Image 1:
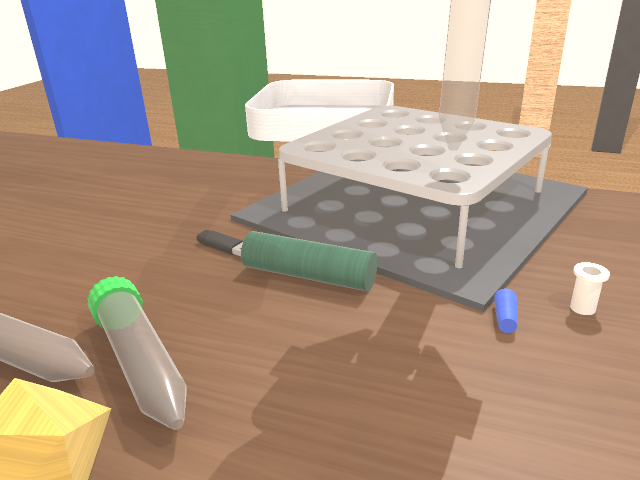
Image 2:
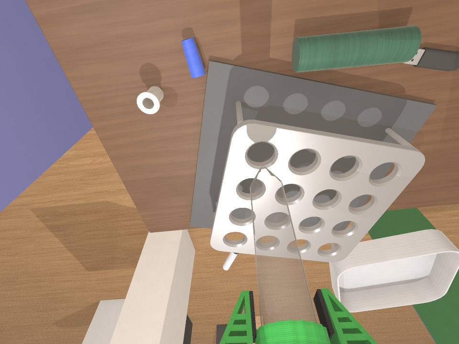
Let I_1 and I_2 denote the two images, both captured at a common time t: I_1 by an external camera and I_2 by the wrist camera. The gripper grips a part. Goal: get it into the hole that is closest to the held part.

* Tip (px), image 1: (453, 149)
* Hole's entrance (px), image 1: (449, 175)
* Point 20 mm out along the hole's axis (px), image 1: (452, 147)
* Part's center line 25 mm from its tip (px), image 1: (457, 111)
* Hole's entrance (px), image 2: (261, 155)
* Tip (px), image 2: (263, 169)
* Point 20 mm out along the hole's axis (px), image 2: (264, 169)
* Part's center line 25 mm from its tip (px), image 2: (267, 192)
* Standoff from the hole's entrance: 18.4 mm
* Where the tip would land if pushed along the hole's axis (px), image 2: (260, 156)
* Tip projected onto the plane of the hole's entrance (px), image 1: (451, 175)
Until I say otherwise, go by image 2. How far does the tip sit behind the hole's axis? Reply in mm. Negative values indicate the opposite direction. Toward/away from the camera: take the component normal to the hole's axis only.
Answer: 0.4
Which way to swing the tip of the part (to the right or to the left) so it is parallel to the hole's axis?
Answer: Left
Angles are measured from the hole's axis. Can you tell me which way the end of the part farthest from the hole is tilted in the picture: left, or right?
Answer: Left
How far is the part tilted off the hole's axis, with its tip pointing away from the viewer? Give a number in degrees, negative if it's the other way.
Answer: -3
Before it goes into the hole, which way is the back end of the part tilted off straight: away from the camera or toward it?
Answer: The back end is tilted 3° away from the camera.
